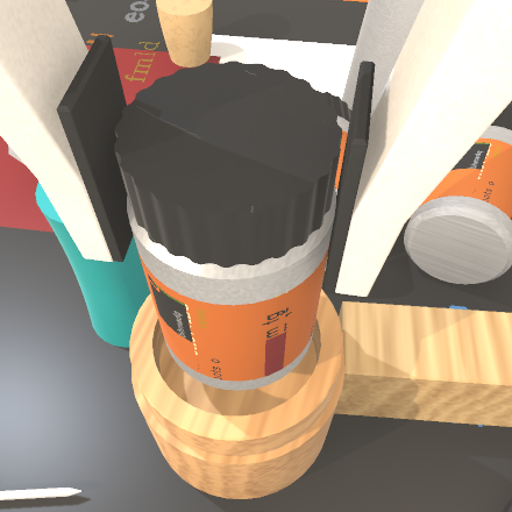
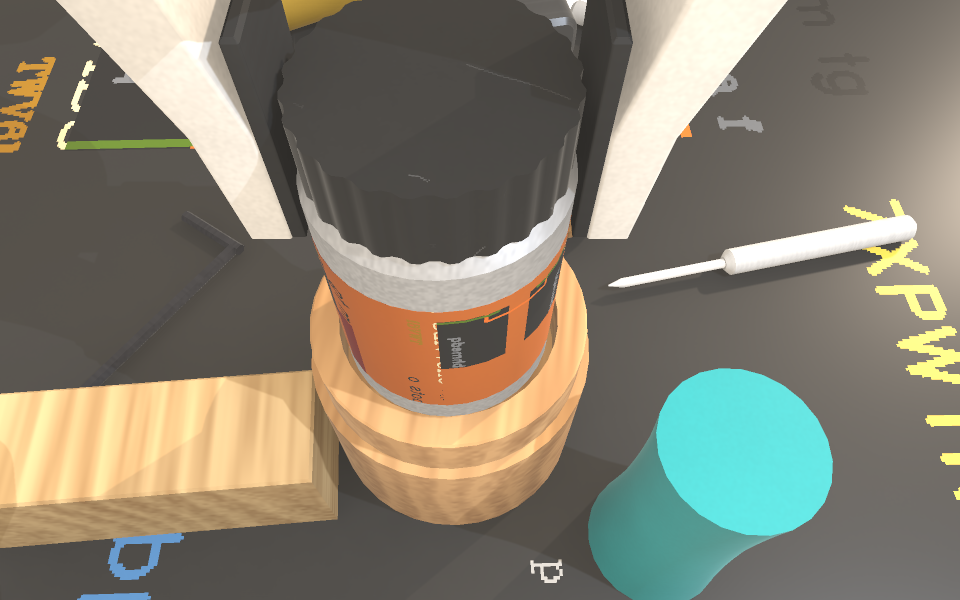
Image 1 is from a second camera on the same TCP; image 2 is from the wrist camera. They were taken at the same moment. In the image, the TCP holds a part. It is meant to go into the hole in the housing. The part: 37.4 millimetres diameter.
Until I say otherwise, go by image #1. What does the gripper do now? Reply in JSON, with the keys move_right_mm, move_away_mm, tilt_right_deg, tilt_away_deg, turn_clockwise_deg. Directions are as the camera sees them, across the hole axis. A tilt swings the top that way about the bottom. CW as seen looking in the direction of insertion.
{"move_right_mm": -0.7, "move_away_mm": -3.1, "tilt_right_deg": 0, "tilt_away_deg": 0, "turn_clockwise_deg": 0}
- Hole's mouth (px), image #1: [236, 336]
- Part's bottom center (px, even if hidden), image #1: [238, 325]
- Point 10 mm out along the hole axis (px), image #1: [235, 315]
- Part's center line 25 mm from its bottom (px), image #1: [235, 265]
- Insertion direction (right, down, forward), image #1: [0.00, 0.51, 0.86]
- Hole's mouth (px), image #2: [448, 313]
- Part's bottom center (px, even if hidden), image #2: [448, 327]
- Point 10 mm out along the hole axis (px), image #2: [446, 285]
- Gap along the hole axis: 0.1 mm
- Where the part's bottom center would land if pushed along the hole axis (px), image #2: [448, 327]
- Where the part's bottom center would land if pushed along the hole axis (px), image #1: [238, 325]
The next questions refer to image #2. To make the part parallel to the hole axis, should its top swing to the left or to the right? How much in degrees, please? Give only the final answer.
0.0 deg
